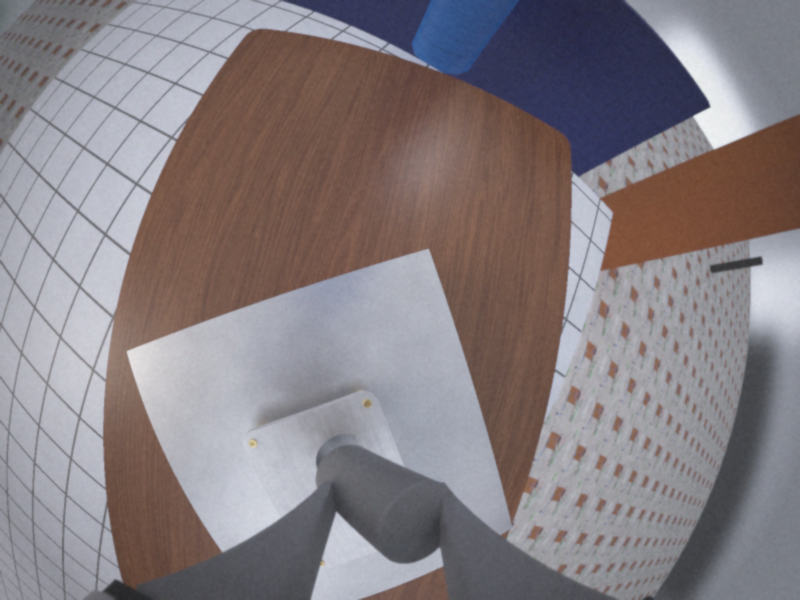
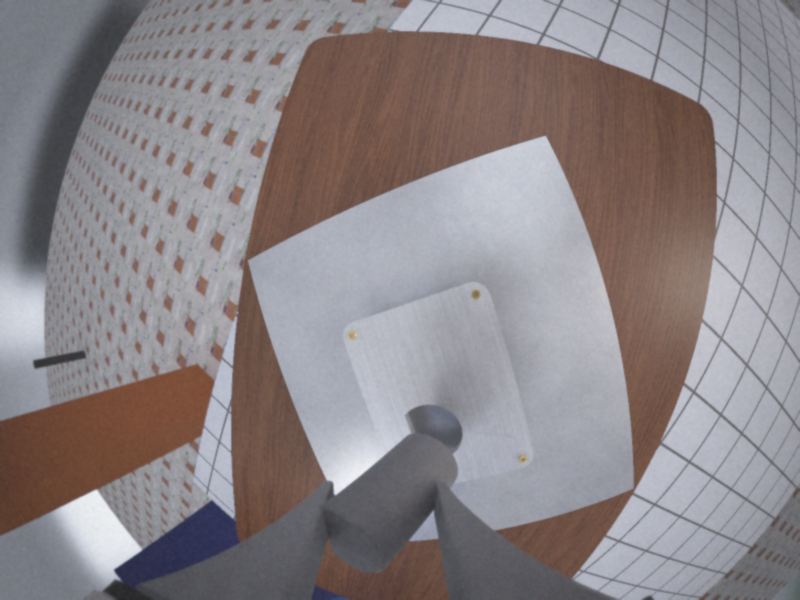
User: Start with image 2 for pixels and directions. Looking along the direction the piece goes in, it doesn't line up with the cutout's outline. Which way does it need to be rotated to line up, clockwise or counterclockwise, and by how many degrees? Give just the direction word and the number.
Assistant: counterclockwise 18.9

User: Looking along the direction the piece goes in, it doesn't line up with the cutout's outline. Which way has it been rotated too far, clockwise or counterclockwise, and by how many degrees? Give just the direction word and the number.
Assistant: clockwise 18.9

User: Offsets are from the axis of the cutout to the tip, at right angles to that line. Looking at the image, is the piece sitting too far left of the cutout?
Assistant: No

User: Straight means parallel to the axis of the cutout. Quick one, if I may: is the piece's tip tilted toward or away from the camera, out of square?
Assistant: Toward

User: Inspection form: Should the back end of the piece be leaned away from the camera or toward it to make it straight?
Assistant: The back end should be leaned 10.1° toward the camera.

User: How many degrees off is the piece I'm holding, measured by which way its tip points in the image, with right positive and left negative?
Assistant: 16.4°

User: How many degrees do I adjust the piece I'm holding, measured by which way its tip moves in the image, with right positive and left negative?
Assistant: -16.4°

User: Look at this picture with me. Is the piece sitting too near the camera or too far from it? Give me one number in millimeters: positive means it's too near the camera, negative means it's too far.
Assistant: -2.1 mm
